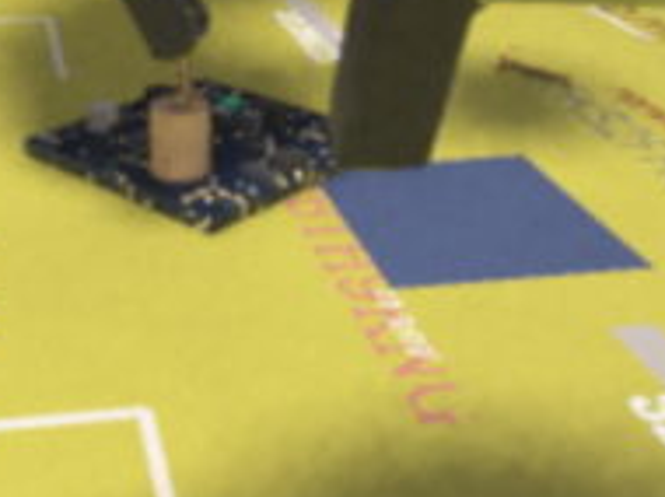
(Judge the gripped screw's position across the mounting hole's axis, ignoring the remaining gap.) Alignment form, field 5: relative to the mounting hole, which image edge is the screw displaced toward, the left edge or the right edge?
Right edge
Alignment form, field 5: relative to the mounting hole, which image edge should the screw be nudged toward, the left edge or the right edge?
Left edge
